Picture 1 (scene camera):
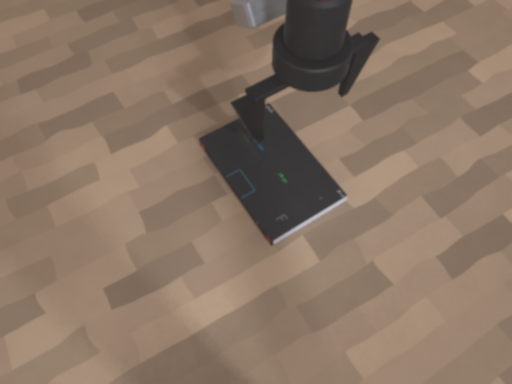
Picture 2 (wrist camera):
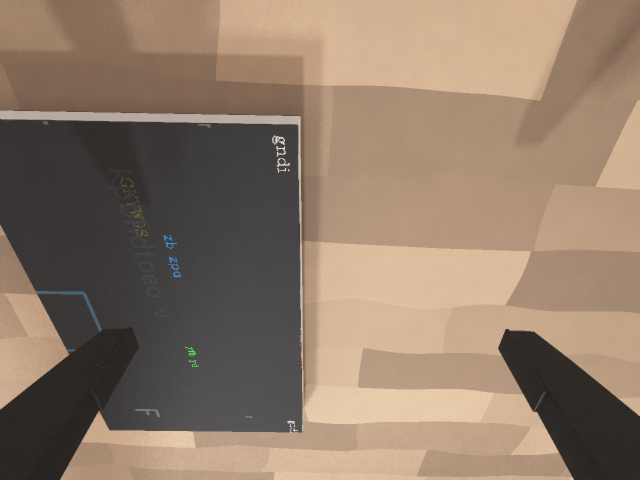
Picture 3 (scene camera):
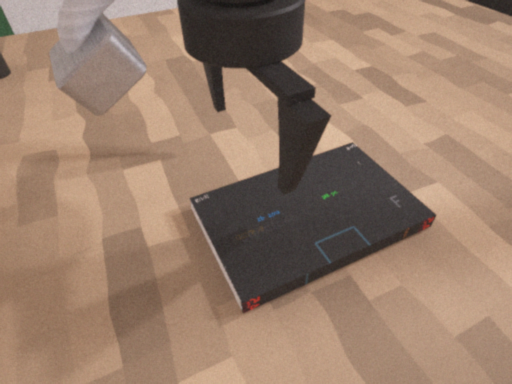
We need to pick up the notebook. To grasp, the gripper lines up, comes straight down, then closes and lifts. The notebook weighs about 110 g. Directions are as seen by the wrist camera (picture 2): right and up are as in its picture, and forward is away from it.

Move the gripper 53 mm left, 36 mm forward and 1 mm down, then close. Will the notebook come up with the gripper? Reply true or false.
true
